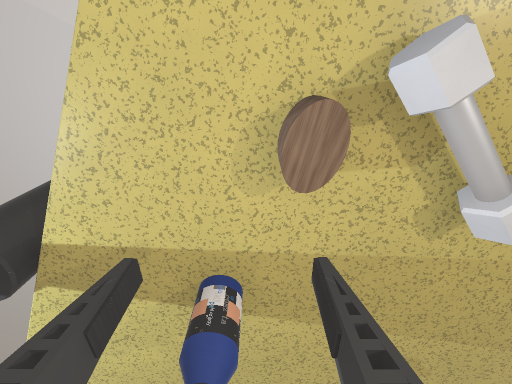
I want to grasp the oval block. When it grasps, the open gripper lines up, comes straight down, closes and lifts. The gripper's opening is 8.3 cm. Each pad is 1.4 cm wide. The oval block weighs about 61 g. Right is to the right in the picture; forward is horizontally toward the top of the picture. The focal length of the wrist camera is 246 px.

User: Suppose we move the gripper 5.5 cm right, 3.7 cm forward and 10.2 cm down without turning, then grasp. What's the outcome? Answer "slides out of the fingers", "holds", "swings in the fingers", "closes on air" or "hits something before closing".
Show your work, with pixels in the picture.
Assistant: Open fingertips: (255, 142) and (360, 141)
Their height above the table: 2.0 cm
Way in: clear.
The fingers overlap it by 1.9 cm from their tips.
Width at the pads: 4.7 cm
Once gripped, the pads press on it head-on.
Weight: about 61 g
Center of mass: (309, 143), 0.2 cm horizontally from the middle of where it's gripped
The pads can hold that.
Answer: holds
